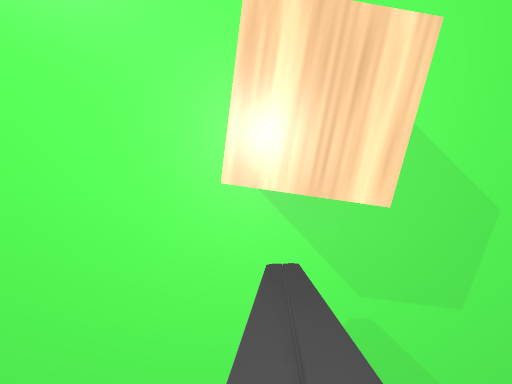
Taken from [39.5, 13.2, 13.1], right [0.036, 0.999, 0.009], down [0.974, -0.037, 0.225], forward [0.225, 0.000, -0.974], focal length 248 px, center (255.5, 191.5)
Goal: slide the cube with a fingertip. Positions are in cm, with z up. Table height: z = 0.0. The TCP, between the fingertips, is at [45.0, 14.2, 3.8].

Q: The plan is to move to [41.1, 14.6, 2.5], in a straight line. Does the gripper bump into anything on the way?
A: Yes.
